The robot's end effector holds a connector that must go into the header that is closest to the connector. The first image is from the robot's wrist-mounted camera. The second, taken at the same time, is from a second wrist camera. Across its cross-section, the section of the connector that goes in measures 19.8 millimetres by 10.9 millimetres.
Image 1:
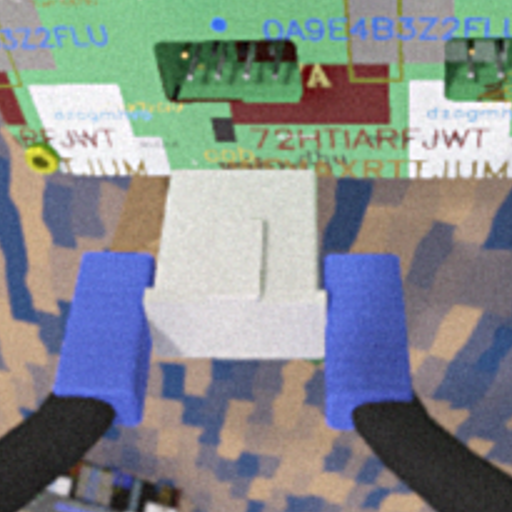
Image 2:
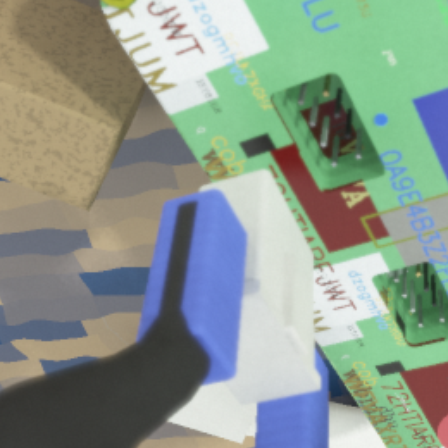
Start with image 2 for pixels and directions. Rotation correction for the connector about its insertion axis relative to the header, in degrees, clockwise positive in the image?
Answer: -5
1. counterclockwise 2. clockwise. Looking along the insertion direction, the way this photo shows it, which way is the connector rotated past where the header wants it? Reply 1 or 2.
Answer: 2
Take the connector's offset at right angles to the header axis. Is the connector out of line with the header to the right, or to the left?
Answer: left
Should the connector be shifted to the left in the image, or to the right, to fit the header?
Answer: It should be shifted to the right.
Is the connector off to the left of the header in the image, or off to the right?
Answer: It's off to the left.
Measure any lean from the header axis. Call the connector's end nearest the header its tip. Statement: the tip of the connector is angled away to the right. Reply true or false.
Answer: false
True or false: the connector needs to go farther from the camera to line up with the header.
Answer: False
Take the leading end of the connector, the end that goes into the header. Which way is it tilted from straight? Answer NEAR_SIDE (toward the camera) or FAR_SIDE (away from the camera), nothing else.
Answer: NEAR_SIDE
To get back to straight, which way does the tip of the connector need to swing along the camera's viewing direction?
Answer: Away from the camera
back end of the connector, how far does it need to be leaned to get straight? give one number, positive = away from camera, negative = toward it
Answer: -3°
